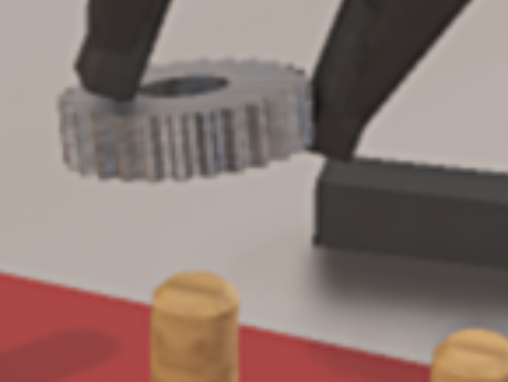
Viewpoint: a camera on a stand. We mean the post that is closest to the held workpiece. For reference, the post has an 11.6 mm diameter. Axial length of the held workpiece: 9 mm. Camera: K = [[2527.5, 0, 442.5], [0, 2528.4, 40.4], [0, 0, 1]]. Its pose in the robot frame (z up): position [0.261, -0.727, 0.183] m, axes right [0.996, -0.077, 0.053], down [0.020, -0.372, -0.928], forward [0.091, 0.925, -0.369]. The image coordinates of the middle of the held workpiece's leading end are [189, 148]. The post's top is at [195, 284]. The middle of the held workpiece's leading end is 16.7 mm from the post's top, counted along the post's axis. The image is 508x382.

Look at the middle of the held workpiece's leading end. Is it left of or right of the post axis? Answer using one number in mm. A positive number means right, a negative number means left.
-1.2
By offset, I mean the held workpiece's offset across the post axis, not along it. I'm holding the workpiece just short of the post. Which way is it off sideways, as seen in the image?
Left.
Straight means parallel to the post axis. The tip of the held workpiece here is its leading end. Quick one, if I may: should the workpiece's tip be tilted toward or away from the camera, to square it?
Away
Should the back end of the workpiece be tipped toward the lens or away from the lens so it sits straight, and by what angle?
Toward the lens, 10°
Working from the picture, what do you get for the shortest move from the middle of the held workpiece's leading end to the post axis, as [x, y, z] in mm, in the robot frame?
[1.2, -6.6, 0.0]
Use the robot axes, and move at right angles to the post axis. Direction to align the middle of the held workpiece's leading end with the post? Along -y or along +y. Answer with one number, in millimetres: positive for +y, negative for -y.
-6.6
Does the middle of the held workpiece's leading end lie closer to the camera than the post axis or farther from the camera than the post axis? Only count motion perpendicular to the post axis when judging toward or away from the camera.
farther
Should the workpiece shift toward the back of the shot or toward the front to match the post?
Toward the front
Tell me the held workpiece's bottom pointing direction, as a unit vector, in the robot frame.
[0.11, -0.17, -0.98]
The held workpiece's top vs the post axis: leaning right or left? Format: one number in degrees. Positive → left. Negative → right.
6
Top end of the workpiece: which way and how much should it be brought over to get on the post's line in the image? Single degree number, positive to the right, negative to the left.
6°
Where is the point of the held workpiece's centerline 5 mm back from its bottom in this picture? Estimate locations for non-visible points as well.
[185, 112]
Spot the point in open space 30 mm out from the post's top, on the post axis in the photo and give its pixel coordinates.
[199, 75]
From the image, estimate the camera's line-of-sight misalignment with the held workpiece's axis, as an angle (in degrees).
76
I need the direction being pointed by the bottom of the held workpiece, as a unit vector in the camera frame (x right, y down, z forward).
[0.07, 0.97, 0.21]
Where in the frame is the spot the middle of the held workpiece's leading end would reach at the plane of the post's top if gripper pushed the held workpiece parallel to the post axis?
[187, 262]
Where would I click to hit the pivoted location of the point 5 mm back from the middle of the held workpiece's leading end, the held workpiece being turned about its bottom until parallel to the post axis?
[189, 114]
